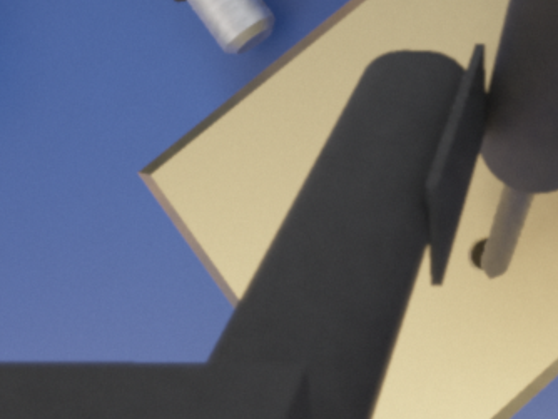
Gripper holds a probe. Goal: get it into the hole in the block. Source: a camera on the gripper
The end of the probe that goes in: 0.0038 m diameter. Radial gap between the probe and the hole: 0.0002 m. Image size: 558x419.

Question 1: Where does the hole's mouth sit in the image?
(485, 254)

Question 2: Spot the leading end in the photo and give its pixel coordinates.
(490, 277)

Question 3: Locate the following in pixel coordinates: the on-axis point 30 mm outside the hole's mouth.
(447, 291)

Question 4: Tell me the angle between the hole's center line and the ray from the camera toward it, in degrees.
11°

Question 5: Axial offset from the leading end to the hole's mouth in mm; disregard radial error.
Hard to tell when looking along the axis: probably 0 to 16 mm. A side view would settle it.

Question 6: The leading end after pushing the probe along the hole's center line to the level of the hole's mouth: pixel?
(496, 271)

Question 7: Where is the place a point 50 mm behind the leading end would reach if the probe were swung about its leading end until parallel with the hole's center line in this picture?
(414, 363)

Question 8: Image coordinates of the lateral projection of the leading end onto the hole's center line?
(478, 260)

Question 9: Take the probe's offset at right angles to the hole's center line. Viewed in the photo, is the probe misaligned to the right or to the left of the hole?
Right

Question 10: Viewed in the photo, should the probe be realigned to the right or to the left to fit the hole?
Left

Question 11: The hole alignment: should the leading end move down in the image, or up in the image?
Up

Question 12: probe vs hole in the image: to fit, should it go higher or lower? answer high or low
high

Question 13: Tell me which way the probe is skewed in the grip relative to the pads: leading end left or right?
Left

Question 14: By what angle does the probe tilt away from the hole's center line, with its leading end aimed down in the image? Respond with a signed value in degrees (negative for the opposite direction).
27
